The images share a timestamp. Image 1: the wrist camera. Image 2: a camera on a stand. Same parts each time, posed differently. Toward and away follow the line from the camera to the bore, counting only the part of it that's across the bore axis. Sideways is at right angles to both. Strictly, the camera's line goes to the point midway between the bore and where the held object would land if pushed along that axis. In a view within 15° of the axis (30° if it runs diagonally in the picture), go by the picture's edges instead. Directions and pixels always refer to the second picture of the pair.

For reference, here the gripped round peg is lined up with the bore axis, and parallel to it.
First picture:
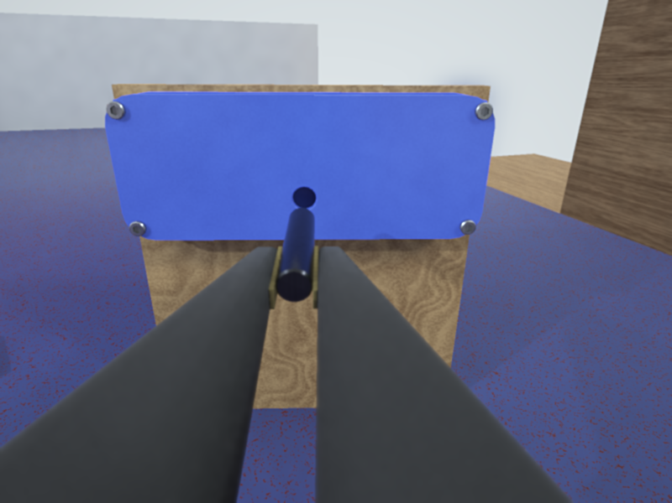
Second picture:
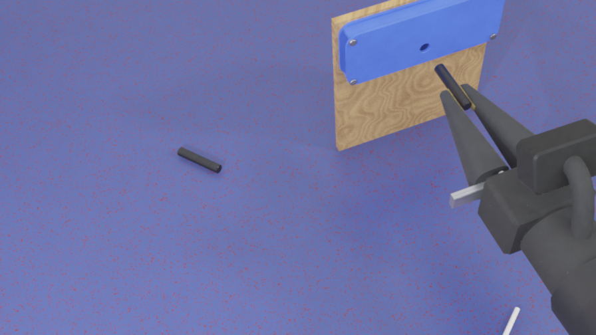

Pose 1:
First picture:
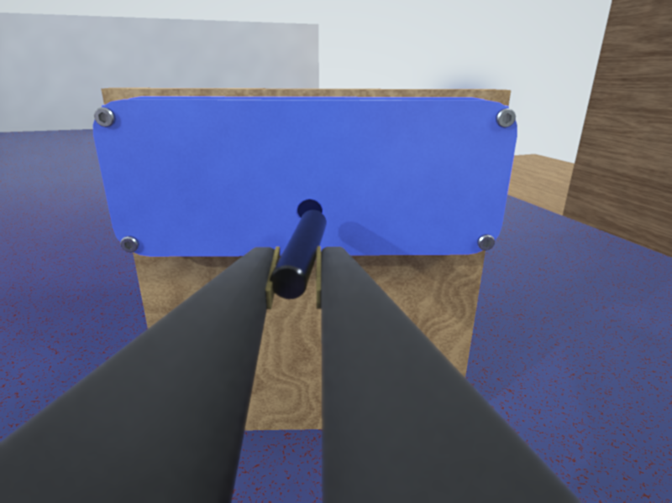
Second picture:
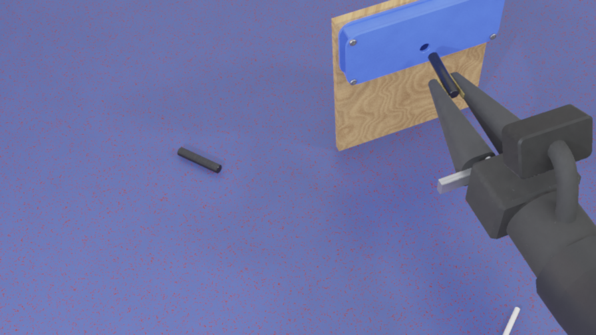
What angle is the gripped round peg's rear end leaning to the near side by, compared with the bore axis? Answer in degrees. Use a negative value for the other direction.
5
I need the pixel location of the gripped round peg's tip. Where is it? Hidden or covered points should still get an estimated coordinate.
(432, 55)
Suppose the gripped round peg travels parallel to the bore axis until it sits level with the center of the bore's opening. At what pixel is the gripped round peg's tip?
(426, 47)
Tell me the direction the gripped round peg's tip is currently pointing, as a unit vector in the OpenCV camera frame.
[-0.25, -0.74, 0.62]
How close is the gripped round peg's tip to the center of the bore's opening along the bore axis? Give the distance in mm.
11 mm

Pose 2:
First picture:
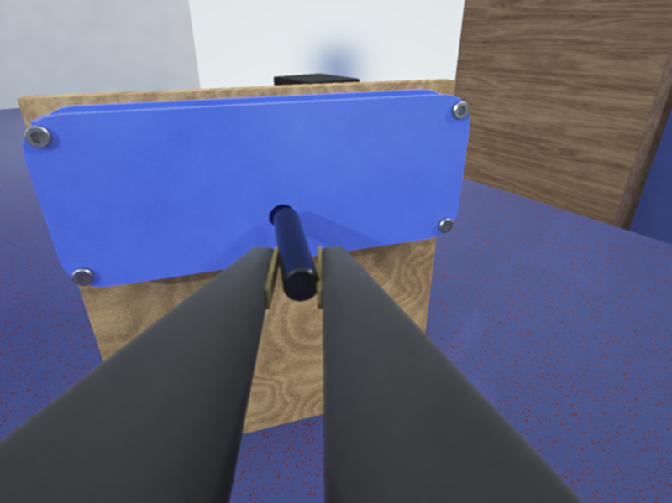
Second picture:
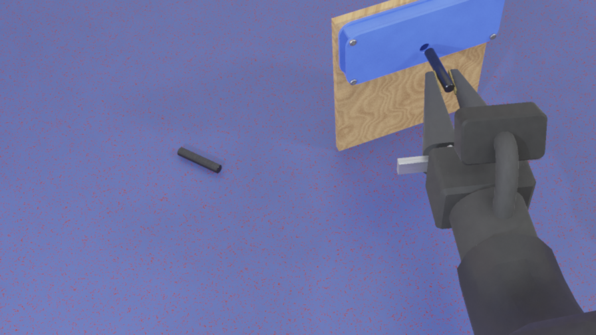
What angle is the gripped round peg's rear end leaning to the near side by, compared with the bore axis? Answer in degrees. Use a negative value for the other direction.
7
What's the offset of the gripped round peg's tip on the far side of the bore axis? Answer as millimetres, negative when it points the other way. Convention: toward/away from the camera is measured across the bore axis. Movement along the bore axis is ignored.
-1
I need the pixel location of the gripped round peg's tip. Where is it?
(429, 51)
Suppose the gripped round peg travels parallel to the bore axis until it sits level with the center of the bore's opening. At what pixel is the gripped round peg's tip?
(425, 46)
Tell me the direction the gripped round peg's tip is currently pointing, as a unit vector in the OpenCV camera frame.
[-0.23, -0.72, 0.65]
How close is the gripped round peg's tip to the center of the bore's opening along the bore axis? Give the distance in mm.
7 mm

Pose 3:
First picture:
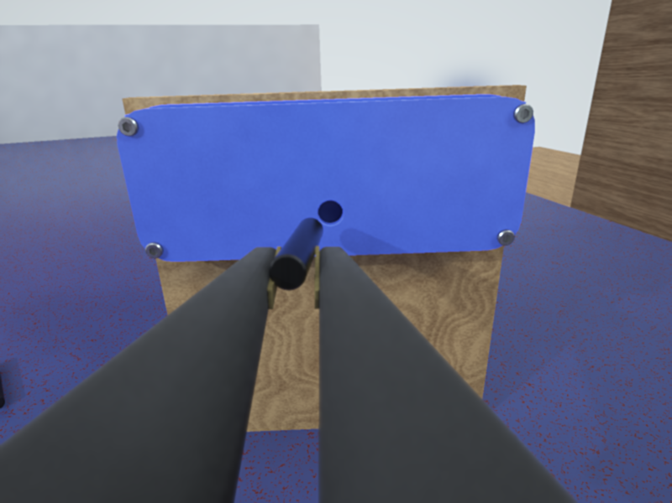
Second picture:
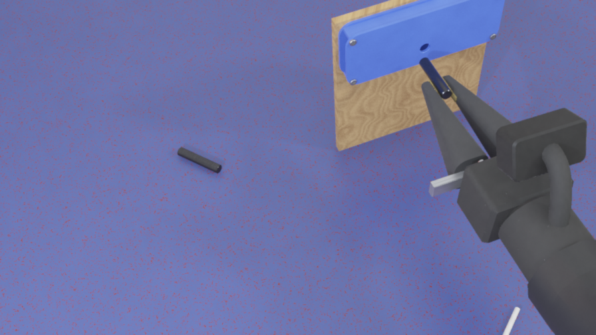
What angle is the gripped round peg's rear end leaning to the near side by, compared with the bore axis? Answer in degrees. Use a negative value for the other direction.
10
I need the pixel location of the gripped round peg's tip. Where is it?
(423, 61)
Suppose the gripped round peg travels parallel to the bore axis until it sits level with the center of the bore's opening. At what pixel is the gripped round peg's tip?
(417, 52)
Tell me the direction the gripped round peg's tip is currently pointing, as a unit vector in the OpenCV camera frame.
[-0.26, -0.66, 0.71]
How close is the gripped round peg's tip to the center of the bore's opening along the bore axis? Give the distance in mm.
13 mm
